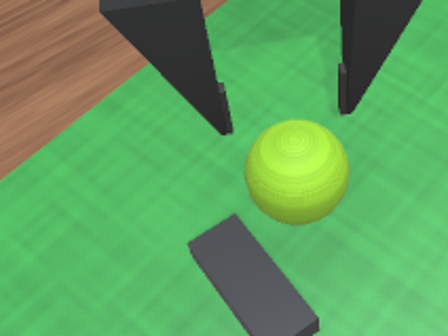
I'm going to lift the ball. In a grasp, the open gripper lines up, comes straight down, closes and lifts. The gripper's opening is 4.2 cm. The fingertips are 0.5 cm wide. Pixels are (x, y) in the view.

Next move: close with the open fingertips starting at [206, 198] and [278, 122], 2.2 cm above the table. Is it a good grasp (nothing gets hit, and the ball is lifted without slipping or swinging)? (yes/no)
no
